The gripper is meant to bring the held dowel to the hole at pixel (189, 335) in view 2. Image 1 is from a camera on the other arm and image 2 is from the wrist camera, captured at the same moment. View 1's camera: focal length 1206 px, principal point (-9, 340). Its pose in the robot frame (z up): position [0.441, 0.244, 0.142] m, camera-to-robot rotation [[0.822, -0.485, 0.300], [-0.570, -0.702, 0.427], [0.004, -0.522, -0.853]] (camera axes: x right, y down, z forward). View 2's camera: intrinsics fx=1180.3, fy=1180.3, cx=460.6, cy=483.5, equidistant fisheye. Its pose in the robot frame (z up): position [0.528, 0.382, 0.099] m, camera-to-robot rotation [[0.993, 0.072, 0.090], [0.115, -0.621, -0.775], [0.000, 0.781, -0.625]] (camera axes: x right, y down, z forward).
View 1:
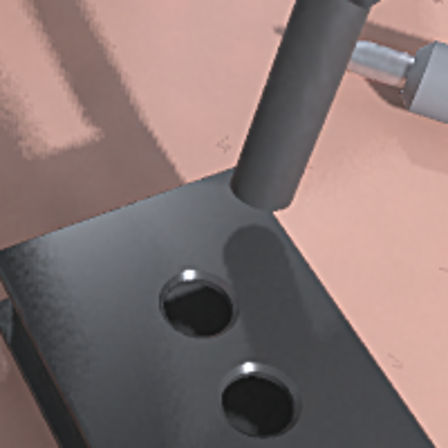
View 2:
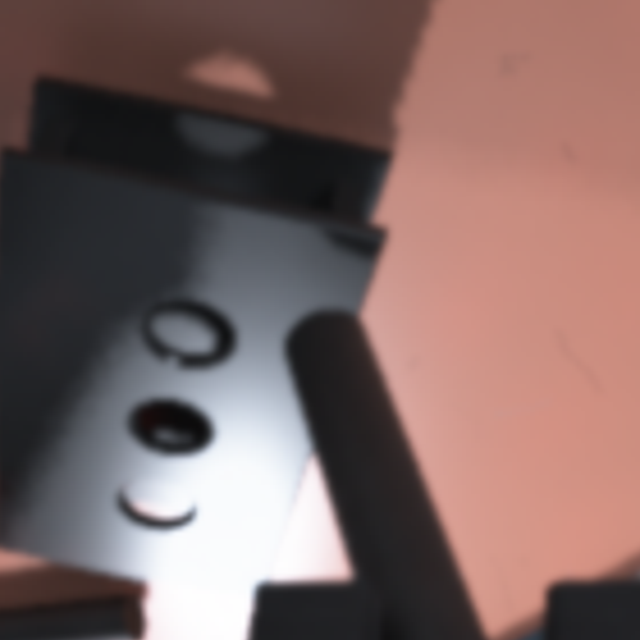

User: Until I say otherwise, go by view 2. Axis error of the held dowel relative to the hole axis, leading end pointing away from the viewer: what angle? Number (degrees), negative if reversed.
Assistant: +9.7
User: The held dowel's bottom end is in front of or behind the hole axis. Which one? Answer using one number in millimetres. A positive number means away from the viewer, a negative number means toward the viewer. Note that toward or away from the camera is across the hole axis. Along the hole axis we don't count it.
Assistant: -8.0
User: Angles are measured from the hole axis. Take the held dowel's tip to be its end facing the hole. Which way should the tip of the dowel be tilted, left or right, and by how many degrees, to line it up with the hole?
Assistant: Right, 15.0 degrees
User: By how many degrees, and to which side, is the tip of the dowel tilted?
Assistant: 15.0° to the left
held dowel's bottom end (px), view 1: (261, 191)
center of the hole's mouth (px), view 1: (199, 304)
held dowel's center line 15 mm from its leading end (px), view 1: (300, 89)
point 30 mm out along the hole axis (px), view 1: (242, 146)
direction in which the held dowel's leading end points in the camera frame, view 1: [-0.16, 0.72, 0.67]
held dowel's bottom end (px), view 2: (325, 343)
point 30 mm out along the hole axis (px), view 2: (138, 581)
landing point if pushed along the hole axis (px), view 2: (330, 300)
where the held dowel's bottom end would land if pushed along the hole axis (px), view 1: (252, 219)
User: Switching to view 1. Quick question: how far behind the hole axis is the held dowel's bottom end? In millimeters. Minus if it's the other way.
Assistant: +15.2
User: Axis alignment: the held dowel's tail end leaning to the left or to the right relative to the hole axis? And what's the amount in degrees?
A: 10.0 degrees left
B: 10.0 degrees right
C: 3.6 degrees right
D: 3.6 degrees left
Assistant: C
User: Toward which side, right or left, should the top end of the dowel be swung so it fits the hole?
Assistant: left
